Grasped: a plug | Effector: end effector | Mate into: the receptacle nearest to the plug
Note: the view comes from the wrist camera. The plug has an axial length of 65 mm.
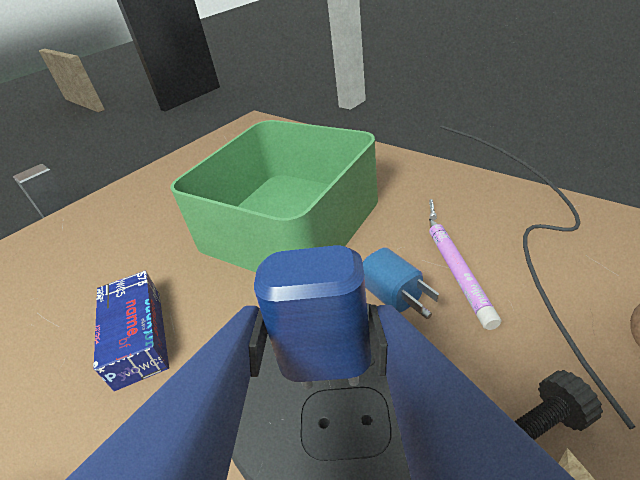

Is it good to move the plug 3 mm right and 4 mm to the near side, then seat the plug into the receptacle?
No. Tilt the plug's back end 3 deg to the near side, pivoting on its tip. Then make that move, and push it straight in.
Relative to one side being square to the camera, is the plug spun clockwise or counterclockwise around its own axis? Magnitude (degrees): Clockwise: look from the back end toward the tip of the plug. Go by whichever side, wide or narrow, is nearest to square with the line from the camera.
clockwise, 9 deg
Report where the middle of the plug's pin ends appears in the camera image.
x=330, y=383
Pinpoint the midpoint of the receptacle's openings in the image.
x=345, y=421
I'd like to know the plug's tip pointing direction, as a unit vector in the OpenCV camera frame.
[0.13, 0.79, 0.60]
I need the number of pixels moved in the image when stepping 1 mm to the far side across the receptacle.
2.2
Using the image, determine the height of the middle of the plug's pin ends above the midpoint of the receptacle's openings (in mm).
26 mm
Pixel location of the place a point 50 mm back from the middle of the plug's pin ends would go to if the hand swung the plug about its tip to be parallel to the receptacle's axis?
x=312, y=303
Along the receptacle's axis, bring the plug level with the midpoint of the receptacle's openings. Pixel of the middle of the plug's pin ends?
x=337, y=414
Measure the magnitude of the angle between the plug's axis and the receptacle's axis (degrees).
3 deg
